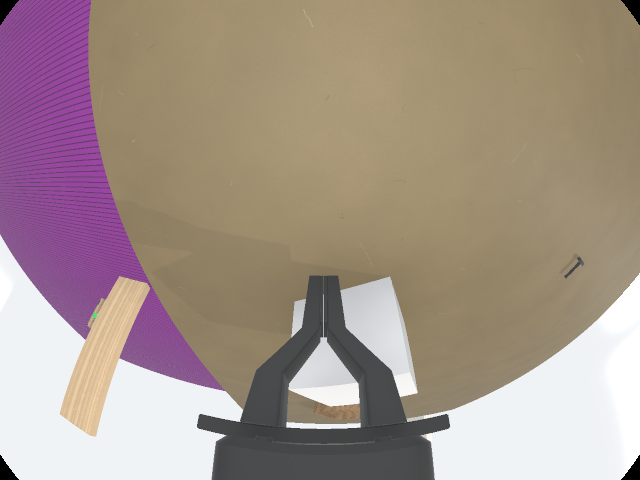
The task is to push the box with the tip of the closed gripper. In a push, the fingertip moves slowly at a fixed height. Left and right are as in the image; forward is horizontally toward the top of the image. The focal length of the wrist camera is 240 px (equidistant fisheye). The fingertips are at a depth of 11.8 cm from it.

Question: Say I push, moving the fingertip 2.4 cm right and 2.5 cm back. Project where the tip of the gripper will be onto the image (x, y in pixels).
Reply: (364, 311)

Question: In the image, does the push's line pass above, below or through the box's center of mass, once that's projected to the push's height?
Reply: Above it

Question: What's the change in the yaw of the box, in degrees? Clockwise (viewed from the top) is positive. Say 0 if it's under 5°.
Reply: 23

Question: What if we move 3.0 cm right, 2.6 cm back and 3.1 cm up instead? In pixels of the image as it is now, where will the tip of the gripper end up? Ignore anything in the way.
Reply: (381, 360)

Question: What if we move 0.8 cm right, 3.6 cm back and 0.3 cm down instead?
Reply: (335, 317)

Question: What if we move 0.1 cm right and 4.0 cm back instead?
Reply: (324, 324)

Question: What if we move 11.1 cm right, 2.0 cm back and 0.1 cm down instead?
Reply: (487, 296)

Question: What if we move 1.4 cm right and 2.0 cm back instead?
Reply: (347, 307)

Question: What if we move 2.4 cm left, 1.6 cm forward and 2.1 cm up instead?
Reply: (264, 299)
